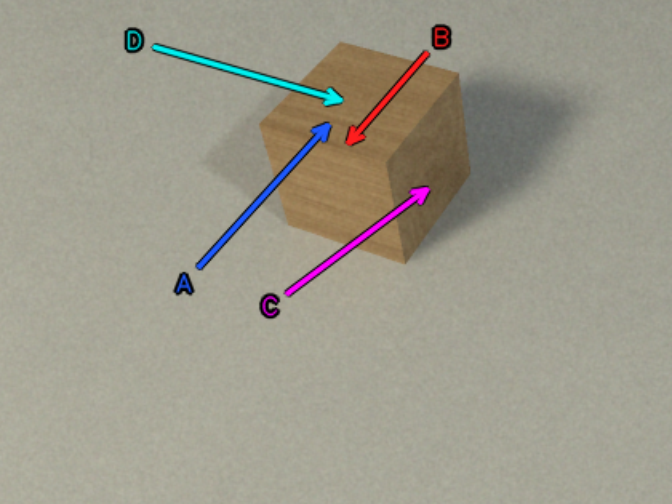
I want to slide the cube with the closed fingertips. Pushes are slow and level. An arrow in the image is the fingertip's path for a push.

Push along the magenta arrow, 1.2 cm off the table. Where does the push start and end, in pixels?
From (287, 293) to (426, 189)

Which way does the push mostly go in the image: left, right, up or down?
right

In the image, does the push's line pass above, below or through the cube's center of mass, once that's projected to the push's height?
Below it

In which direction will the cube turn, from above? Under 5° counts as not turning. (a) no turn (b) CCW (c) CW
b
